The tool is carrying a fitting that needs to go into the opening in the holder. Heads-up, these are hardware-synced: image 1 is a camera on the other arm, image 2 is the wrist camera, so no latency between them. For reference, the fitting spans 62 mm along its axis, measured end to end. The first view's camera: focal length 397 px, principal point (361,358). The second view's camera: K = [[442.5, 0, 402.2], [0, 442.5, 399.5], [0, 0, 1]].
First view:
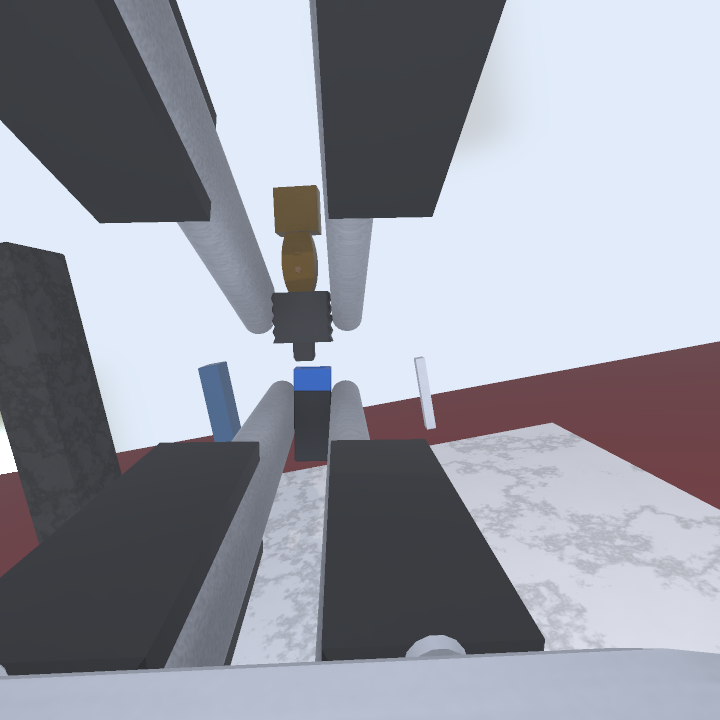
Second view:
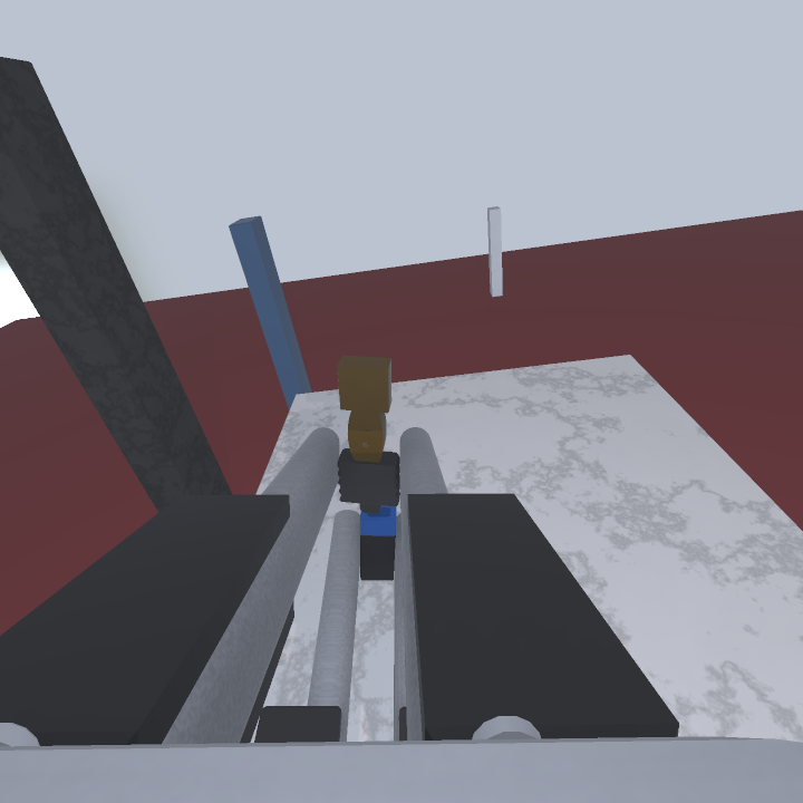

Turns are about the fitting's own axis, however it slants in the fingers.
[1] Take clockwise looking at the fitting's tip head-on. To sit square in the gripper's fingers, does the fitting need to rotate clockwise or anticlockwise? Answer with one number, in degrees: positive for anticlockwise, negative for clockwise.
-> -8

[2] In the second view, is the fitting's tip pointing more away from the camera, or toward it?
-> away
